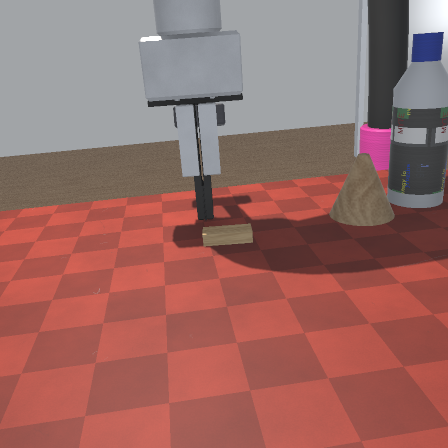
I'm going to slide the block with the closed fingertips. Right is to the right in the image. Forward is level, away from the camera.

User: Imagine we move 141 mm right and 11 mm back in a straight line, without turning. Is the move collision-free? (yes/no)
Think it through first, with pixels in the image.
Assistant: Path of the gripper's tip: (206, 216) to (338, 211)
Height above the table: 5 mm to 5 mm
After 128 mm, a finger hits the wooden cone at (333, 210).
Answer: no
